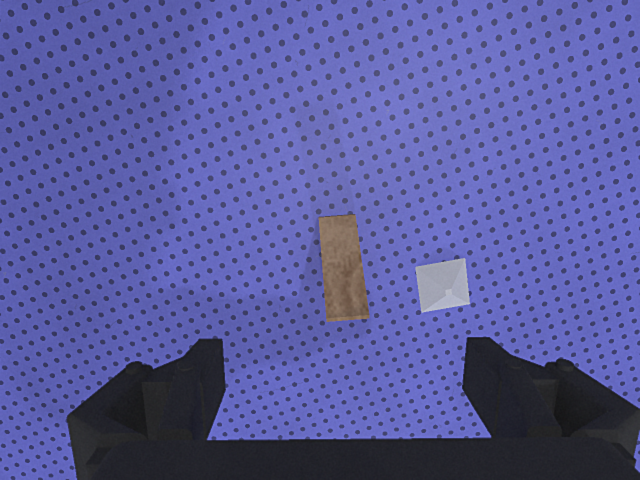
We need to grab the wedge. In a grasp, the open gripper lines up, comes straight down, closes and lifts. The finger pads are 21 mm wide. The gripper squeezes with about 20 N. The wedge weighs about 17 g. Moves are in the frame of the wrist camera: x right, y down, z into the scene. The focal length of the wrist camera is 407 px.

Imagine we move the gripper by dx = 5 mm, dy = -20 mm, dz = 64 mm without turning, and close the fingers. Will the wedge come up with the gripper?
No.

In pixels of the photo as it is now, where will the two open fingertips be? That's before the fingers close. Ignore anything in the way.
[263, 286] and [428, 285]
